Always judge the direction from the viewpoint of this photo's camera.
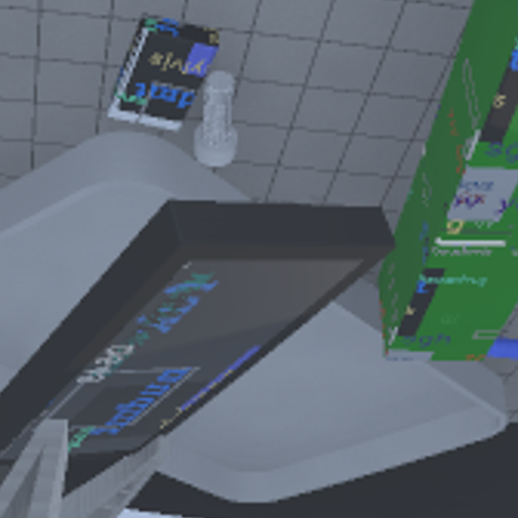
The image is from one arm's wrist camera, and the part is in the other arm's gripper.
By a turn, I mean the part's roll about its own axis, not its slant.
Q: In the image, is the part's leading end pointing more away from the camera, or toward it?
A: toward
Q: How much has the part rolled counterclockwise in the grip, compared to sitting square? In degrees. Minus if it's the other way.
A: 17
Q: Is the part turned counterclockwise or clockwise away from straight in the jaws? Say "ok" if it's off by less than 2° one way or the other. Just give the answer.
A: counterclockwise
